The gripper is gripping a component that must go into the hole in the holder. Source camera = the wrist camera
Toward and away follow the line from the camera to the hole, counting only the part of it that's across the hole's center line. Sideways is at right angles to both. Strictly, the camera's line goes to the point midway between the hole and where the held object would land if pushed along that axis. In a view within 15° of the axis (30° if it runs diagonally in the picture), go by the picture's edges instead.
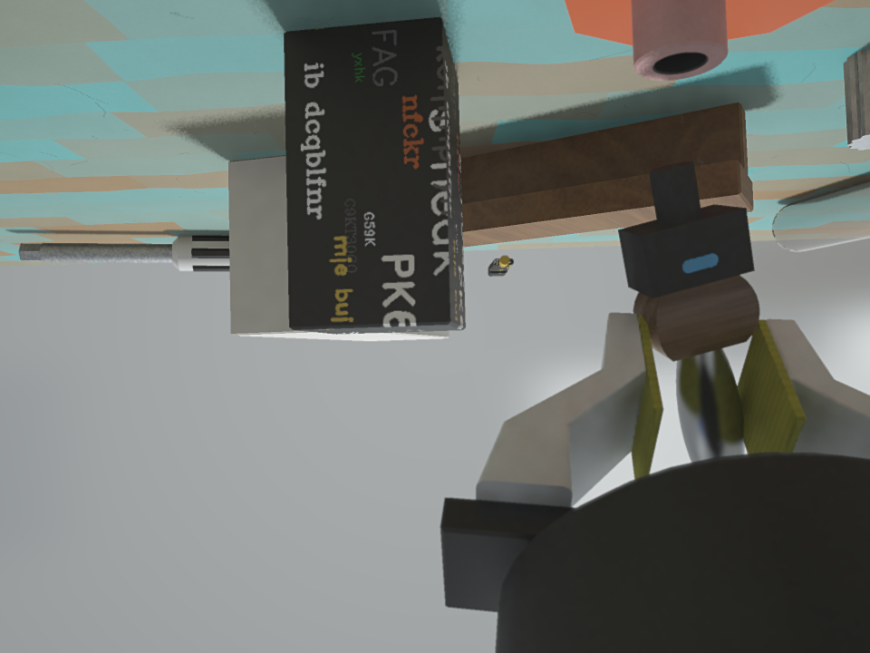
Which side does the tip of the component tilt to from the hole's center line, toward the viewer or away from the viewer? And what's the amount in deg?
Toward, 20°
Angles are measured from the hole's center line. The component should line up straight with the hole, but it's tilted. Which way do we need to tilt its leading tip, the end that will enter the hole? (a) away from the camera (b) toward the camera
a
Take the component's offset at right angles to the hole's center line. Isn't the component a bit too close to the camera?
No
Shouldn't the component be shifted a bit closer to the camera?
Yes
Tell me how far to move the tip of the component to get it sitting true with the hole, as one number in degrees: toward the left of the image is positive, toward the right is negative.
-6°
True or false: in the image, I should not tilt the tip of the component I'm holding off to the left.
True
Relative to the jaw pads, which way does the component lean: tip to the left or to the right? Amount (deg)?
Left, 15°
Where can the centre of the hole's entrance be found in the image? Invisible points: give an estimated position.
(679, 63)
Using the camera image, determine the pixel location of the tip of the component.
(671, 166)
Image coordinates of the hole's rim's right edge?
(706, 59)
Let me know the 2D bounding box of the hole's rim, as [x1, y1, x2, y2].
[654, 52, 706, 73]
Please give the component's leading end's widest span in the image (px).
46 px
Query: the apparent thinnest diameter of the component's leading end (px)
4 px
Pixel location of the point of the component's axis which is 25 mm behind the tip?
(692, 299)
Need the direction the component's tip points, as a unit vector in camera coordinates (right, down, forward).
[-0.24, -0.94, -0.25]
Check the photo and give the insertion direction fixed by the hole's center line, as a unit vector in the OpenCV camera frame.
[-0.03, -1.00, 0.04]
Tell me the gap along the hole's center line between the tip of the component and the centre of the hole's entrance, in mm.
13.3 mm
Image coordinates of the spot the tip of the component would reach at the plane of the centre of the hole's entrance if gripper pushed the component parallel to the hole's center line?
(667, 93)
